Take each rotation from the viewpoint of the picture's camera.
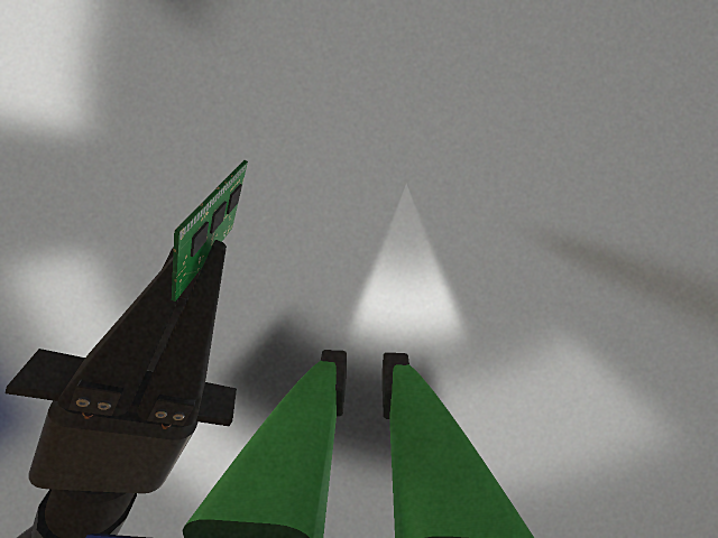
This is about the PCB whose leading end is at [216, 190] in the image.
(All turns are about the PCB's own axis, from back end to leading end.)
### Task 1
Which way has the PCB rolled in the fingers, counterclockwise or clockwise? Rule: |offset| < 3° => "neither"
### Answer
Clockwise
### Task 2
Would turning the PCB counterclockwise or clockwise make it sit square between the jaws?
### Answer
Counterclockwise
